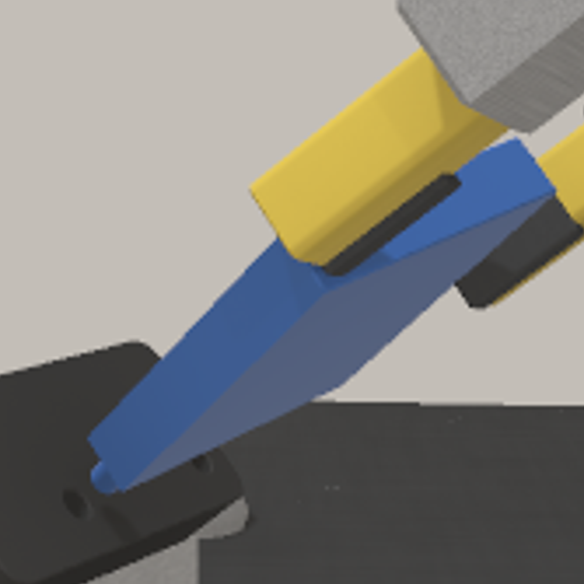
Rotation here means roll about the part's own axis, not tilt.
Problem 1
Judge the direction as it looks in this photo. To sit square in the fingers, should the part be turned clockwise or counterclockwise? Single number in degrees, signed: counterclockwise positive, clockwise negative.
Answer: -8
